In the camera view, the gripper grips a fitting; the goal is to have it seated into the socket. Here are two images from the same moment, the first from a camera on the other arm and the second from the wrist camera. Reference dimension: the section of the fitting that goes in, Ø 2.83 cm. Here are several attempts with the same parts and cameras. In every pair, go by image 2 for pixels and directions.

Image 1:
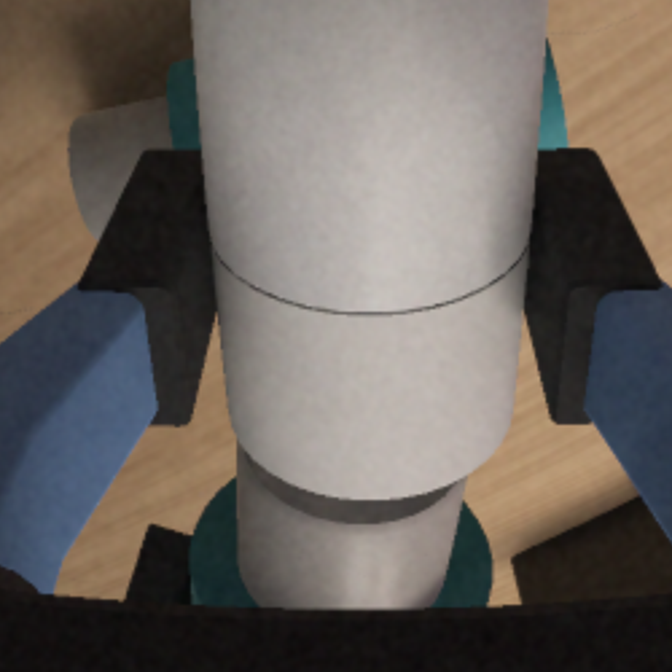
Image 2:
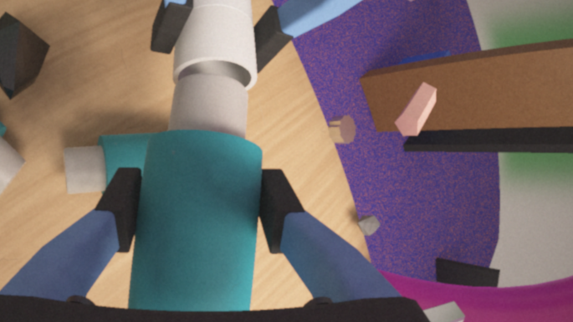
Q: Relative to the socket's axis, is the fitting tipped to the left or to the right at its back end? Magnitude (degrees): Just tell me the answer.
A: 5 degrees left
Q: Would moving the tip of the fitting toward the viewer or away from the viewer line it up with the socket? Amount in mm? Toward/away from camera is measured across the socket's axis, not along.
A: 1.7 mm away
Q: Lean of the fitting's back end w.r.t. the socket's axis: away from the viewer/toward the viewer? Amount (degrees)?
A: 0 degrees
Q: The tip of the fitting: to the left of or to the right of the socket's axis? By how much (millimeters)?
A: 1.4 mm left
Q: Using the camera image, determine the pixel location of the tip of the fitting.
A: (211, 90)
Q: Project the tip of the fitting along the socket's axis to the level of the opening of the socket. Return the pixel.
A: (211, 77)
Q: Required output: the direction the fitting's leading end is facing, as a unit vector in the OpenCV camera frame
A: [0.10, -0.96, 0.27]

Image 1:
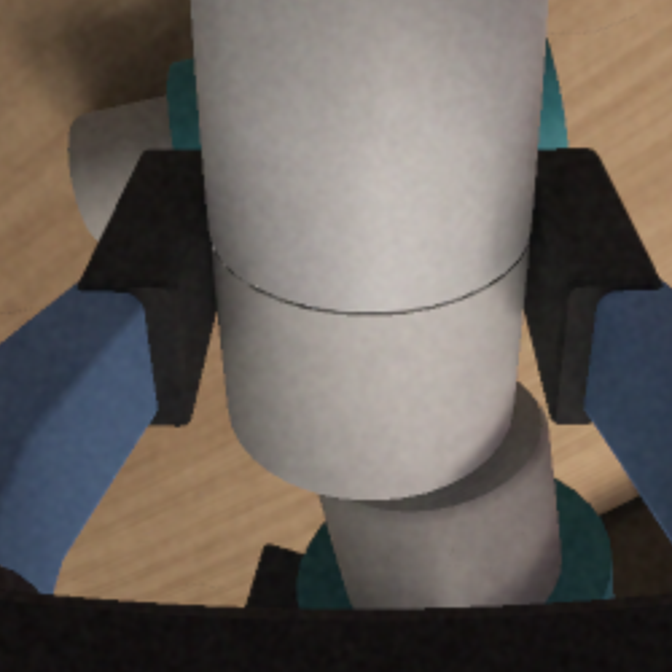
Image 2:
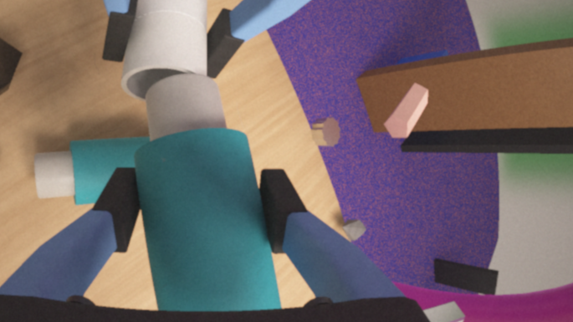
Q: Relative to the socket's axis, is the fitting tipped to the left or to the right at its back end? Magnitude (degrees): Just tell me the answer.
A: 10 degrees right
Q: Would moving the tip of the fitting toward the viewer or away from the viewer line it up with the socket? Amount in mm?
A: 1.6 mm away
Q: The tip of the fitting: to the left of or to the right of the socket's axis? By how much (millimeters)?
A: 7.1 mm right
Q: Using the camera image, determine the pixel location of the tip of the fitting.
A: (181, 91)
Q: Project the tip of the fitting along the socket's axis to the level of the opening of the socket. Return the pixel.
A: (181, 85)
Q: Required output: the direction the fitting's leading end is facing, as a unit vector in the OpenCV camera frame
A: [-0.18, -0.95, 0.26]

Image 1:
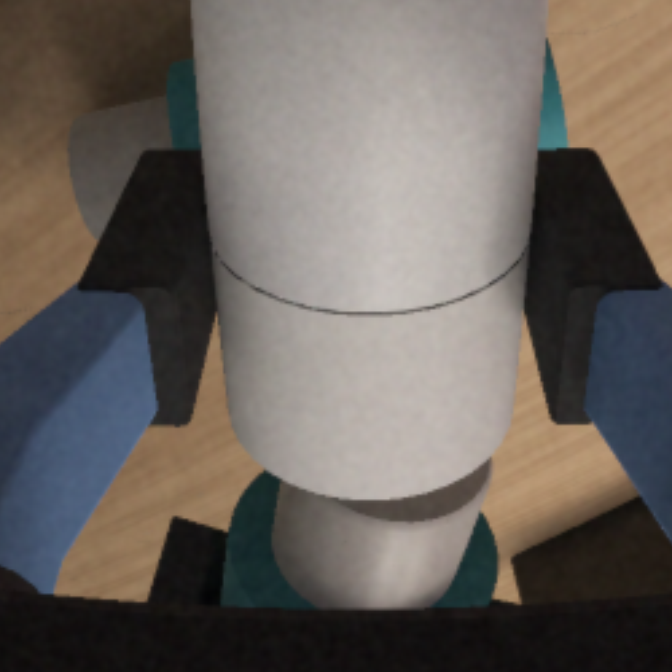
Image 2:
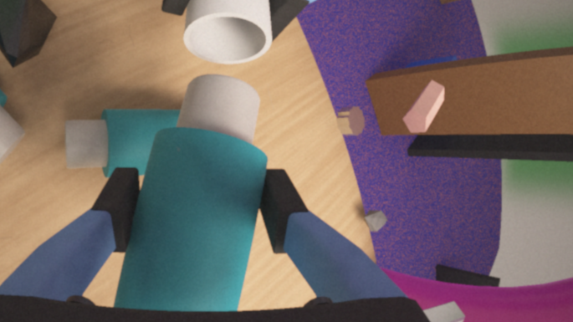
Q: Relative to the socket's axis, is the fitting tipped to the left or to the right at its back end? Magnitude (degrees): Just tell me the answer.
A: 10 degrees left
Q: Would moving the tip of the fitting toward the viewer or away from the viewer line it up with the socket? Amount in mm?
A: 10.0 mm toward
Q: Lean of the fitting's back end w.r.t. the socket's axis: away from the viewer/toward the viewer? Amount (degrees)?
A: 1 degree toward
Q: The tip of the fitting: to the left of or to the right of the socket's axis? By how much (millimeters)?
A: 1.2 mm left
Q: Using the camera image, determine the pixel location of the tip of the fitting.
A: (223, 92)
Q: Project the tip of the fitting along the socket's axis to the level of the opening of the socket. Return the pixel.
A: (224, 55)
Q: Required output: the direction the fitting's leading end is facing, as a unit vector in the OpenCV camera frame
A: [0.21, -0.94, 0.27]

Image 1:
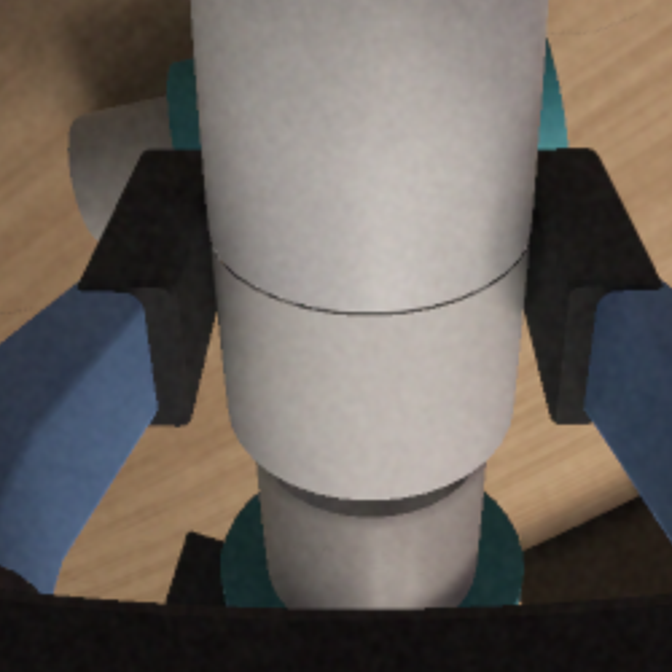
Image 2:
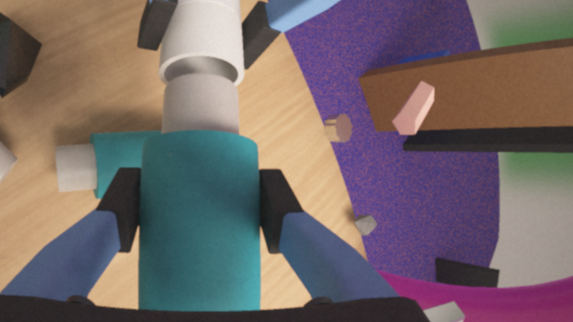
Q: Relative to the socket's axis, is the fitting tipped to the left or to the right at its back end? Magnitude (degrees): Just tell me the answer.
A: 0 degrees
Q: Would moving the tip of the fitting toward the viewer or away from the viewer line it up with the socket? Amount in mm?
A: 0.0 mm
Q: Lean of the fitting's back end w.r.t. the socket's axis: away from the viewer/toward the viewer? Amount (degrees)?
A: 0 degrees
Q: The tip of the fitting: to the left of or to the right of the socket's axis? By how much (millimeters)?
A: 0.0 mm
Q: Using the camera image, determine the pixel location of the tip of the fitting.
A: (201, 90)
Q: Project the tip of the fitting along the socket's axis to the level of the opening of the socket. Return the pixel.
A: (201, 75)
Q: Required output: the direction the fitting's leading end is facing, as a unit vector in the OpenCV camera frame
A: [0.00, -0.96, 0.27]

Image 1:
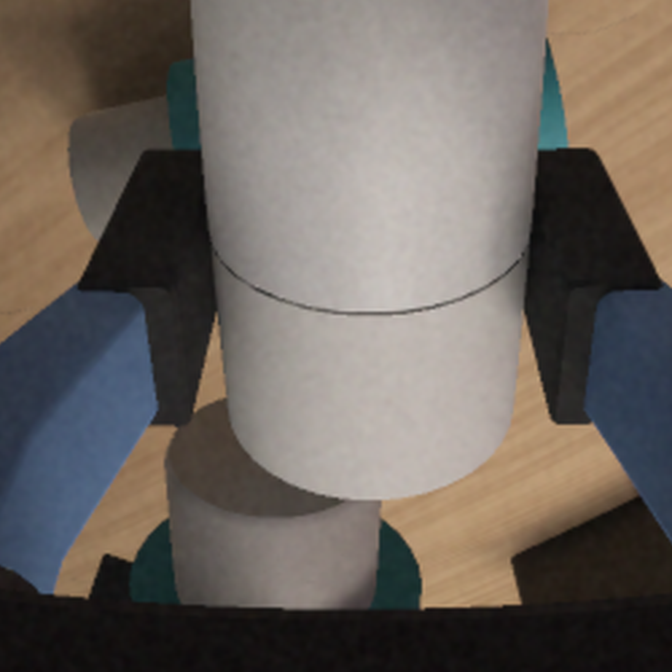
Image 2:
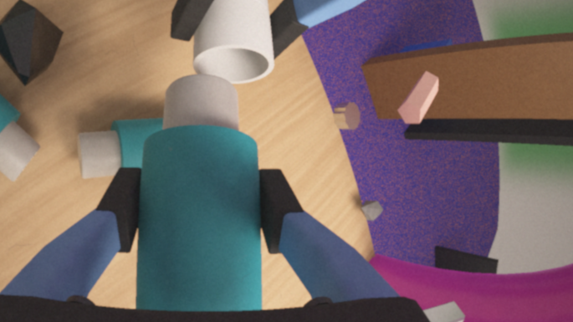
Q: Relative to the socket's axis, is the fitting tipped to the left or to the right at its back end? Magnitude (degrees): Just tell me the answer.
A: 0 degrees
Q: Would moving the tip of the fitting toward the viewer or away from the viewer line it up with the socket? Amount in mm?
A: 1.4 mm away
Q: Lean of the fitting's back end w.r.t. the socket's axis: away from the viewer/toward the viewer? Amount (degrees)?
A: 7 degrees toward
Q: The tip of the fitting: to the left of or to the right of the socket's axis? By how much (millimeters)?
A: 13.0 mm left
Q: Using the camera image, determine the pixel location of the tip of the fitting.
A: (201, 93)
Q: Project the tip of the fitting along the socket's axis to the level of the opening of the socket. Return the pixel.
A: (201, 65)
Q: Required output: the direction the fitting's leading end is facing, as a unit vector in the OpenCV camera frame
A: [0.00, -0.94, 0.35]

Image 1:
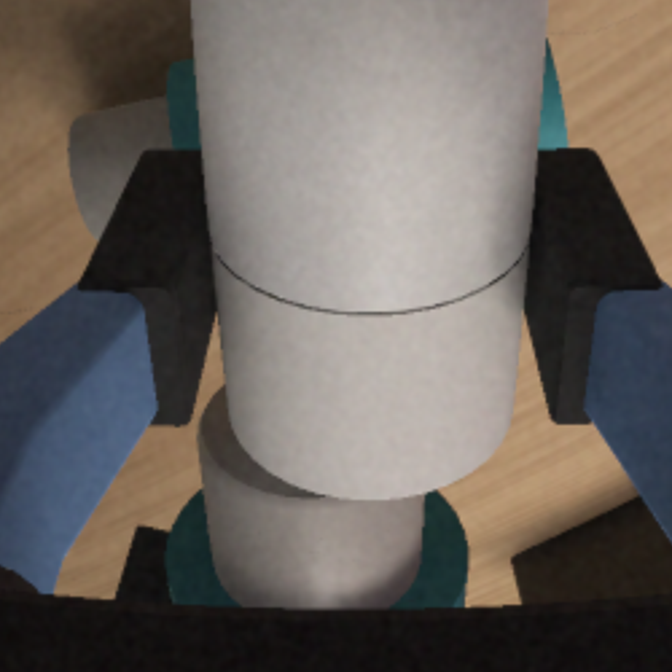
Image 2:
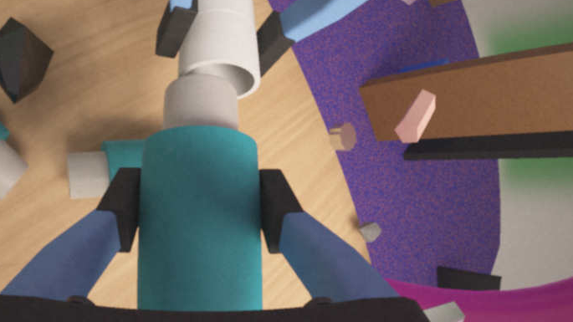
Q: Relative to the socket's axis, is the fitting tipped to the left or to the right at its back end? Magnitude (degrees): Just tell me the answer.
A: 0 degrees
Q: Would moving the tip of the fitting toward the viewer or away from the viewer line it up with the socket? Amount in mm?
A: 1.4 mm away
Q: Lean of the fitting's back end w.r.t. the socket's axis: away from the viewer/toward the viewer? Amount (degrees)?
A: 2 degrees toward
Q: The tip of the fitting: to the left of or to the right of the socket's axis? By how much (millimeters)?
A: 7.2 mm left
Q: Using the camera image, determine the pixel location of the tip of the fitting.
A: (200, 92)
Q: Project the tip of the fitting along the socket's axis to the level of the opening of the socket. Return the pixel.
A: (200, 81)
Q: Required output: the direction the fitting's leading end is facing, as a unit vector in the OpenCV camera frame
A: [0.00, -0.94, 0.34]
